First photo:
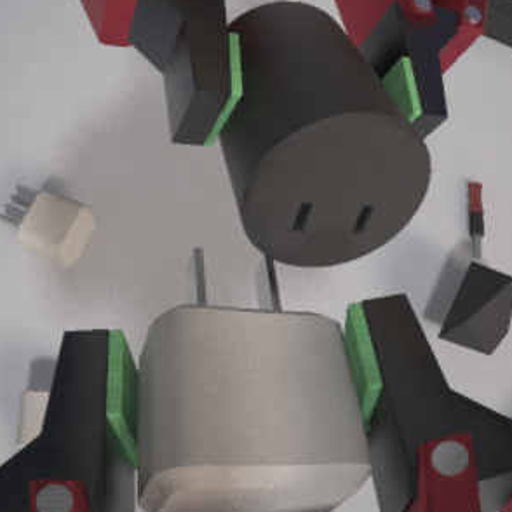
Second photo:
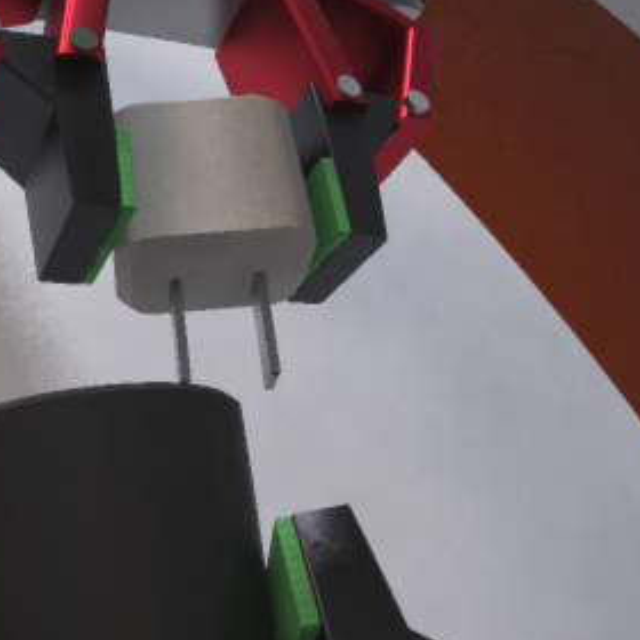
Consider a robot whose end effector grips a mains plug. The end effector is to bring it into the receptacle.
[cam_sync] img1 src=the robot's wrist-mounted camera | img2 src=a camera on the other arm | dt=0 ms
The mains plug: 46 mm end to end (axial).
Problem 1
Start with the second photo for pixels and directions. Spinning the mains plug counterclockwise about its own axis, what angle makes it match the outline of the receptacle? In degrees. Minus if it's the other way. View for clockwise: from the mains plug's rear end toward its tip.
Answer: 1

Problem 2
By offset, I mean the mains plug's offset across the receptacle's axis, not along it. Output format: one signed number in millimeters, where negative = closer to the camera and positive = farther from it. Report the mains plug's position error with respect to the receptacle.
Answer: 8

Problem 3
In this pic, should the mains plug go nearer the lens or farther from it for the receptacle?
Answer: Nearer

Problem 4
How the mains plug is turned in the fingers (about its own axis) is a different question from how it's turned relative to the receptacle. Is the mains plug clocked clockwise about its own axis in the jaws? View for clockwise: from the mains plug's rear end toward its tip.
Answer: yes

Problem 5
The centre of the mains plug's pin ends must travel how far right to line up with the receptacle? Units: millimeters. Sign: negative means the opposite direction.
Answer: -19

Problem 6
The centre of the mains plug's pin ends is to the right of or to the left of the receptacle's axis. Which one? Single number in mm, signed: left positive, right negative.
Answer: -19

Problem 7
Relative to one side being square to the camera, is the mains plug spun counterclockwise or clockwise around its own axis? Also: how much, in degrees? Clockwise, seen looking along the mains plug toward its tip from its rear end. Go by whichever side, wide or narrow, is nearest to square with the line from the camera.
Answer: 8° counterclockwise

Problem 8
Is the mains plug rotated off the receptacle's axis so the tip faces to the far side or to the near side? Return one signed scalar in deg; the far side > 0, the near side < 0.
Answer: -6

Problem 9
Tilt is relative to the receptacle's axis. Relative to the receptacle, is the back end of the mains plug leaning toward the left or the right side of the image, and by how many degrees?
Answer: Toward the right side, 3 degrees

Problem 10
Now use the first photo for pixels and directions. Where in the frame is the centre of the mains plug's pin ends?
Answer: [229, 261]

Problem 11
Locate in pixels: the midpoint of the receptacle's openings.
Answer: [332, 219]

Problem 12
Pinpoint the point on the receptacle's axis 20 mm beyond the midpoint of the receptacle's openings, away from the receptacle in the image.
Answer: [366, 299]

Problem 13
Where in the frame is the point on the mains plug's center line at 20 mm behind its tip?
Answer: [239, 356]

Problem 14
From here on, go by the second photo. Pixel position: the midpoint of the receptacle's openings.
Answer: [94, 431]

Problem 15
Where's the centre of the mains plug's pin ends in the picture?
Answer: [229, 387]

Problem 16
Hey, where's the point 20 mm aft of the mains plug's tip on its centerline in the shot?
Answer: [213, 264]

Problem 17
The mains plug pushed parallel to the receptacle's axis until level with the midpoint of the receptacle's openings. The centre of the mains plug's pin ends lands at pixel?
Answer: [235, 423]

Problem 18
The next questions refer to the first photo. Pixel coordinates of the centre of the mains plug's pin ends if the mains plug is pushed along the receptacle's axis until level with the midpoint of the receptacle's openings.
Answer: [224, 240]

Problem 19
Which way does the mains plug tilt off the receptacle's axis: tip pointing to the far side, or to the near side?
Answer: near side

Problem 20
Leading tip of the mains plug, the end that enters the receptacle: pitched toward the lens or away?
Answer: Toward the lens

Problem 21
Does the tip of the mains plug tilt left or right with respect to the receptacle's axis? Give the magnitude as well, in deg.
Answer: 6° right

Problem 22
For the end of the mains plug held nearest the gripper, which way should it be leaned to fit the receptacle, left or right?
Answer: right
